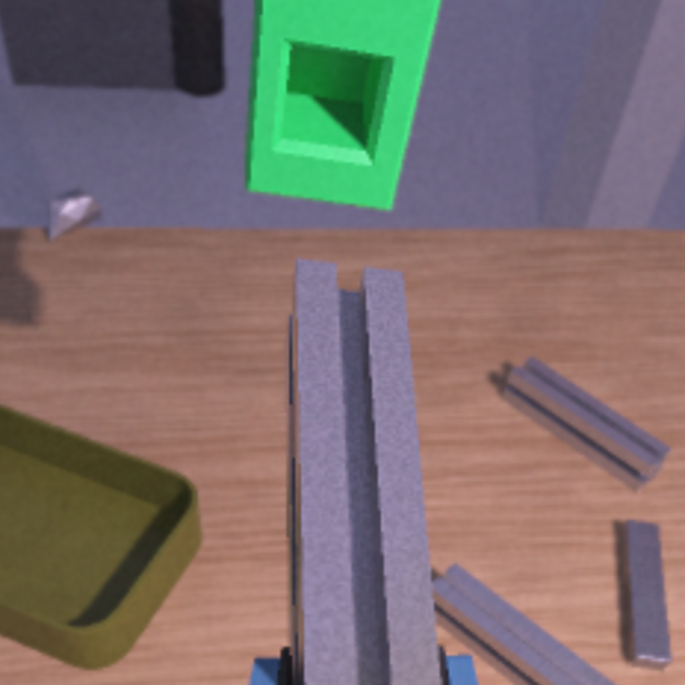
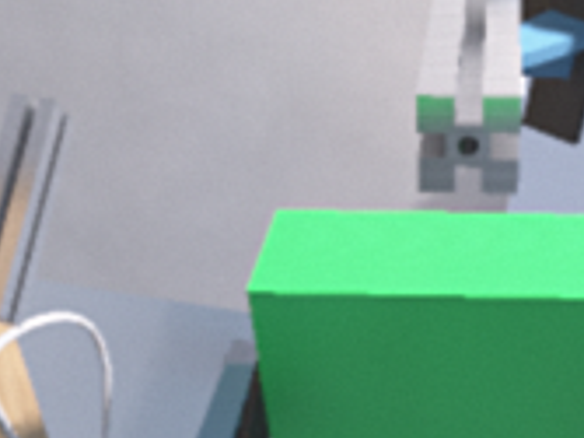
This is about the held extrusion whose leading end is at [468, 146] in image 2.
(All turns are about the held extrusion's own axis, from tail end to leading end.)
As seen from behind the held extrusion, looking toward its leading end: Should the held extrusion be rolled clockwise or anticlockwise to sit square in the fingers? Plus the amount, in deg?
11 deg anticlockwise
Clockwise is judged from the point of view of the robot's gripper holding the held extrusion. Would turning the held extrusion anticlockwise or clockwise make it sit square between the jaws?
Anticlockwise
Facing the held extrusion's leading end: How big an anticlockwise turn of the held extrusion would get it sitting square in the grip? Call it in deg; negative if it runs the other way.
-11
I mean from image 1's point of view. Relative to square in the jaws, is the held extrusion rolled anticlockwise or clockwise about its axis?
Clockwise
